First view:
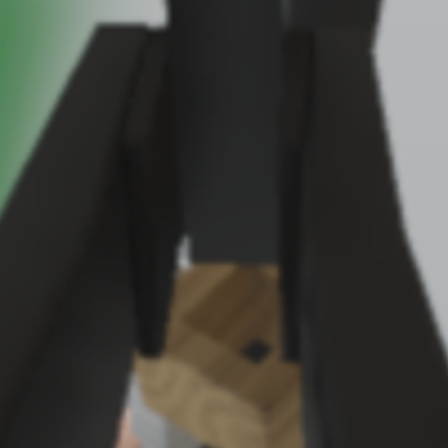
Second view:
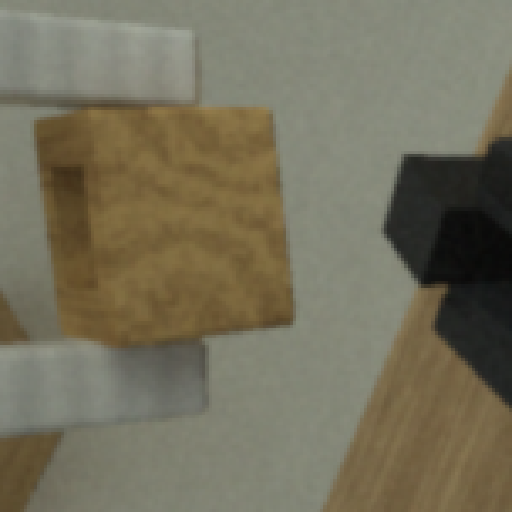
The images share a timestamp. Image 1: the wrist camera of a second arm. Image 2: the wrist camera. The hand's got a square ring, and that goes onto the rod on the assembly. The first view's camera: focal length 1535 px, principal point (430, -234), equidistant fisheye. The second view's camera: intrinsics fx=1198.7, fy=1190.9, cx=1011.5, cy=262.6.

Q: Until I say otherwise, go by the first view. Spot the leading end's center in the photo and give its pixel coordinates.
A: (250, 311)

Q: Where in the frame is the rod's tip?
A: (241, 229)

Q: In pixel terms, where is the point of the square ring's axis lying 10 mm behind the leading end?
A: (260, 376)

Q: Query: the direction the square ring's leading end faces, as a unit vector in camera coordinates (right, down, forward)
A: [-0.02, -0.88, -0.48]

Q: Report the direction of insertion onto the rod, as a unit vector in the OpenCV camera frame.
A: [0.04, -0.88, -0.48]

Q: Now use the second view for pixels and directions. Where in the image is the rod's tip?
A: (411, 221)

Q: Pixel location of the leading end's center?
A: (247, 217)

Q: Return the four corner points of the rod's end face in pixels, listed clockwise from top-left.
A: (403, 154), (443, 209), (420, 287), (381, 231)

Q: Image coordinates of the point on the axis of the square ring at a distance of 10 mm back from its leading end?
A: (102, 227)

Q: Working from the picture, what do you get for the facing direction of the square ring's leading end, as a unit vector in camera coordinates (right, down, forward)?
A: [0.65, -0.11, 0.76]

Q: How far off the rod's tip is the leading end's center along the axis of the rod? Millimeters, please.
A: 13.0 mm

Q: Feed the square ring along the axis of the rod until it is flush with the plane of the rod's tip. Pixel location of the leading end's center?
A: (404, 212)

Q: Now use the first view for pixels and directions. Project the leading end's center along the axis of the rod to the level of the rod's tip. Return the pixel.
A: (244, 216)

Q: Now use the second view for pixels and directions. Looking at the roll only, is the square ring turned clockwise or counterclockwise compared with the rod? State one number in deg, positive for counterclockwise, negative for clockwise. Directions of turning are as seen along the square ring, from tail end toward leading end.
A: +36

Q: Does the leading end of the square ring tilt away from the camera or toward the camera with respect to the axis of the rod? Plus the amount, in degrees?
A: toward, 2°

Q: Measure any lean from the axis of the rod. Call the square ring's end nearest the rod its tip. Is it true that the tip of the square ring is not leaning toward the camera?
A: No

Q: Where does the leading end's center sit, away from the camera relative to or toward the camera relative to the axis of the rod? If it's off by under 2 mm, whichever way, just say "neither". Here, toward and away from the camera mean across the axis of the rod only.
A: neither

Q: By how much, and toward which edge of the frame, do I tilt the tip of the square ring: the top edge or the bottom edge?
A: 3° toward the bottom edge
